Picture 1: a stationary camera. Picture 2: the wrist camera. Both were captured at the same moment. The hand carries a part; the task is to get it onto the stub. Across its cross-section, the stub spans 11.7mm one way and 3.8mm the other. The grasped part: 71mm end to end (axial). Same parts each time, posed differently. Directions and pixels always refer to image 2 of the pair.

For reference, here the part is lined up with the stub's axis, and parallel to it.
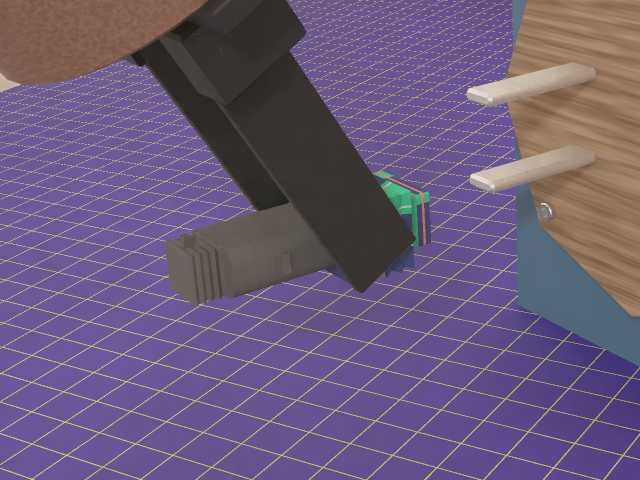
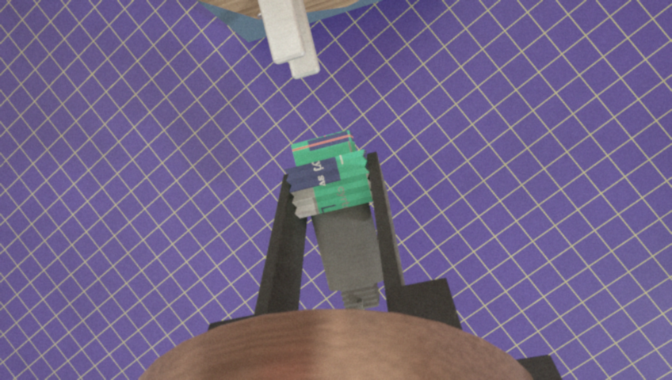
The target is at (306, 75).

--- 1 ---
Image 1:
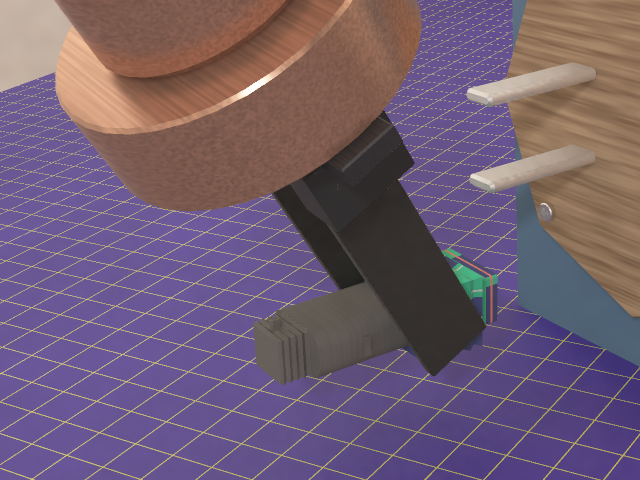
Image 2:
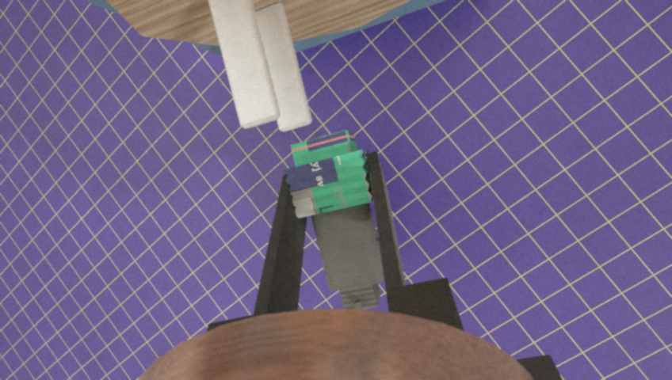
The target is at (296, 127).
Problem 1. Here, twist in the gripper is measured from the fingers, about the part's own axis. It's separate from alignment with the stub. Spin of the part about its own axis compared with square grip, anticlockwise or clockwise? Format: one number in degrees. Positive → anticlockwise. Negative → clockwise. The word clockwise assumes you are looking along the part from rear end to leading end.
5

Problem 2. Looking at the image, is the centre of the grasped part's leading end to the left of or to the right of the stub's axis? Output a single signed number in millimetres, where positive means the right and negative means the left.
8.3

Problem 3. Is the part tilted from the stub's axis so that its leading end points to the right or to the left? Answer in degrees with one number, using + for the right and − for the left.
0

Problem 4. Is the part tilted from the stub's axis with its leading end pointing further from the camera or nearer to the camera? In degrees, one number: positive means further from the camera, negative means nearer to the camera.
0
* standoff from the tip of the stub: 2.6 mm
